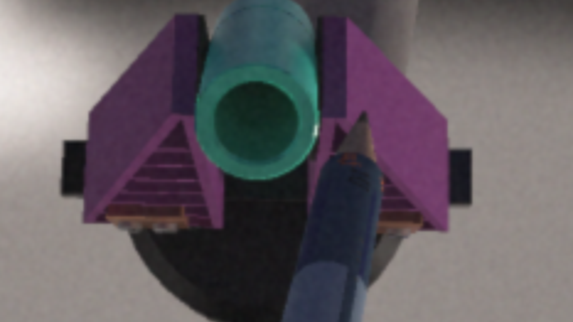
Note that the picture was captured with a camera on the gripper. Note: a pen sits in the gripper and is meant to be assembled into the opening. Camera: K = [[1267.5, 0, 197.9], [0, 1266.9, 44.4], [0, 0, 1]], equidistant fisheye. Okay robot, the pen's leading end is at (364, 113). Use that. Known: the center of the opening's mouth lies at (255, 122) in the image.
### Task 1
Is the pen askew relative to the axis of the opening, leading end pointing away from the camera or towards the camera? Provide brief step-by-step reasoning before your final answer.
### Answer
If it were straight, the pen would be seen about 20° from end-on
It's seen about 26° from end-on
Its back end leans 26 - 20 = 6° away from the camera, so its leading end points towards the camera
Answer: Towards

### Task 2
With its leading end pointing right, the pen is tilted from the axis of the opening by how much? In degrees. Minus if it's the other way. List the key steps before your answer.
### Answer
Leading end at (364, 113)
30 mm back along its center line: (342, 222)
If it were straight, that would be at (376, 199)
The difference has a component of 33.3 px left
At about 8.34 px/mm, that's 33.3 / 8.34 = 4.0 mm
Its back end leans asin(4.0 / 30) = 8° that way, so its leading end points right
Answer: 8

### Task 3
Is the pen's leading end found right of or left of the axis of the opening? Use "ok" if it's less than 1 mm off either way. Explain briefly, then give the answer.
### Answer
Leading end at (364, 113), opening at (255, 122)
Gap along the axis ≈ 0.5 mm
Pushed straight in, it lands at (364, 112)
Its miss has a component of 108.6 px right
Scale that way ≈ 7.05 px/mm
Offset = 108.6 / 7.05 = 15.4 mm
Answer: Right

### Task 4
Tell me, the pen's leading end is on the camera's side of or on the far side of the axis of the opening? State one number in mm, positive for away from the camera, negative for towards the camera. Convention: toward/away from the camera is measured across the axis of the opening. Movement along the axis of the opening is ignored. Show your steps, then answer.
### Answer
Leading end at (364, 113), opening at (255, 122)
Gap along the axis ≈ 0.5 mm
Pushed straight in, it lands at (364, 112)
Its miss has a component of 7.7 px towards the camera
Scale that way ≈ 6.63 px/mm
Offset = 7.7 / 6.63 = 1.2 mm
Answer: -1.2

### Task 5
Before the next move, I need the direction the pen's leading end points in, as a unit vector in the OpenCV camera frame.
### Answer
[0.20, -0.39, 0.90]
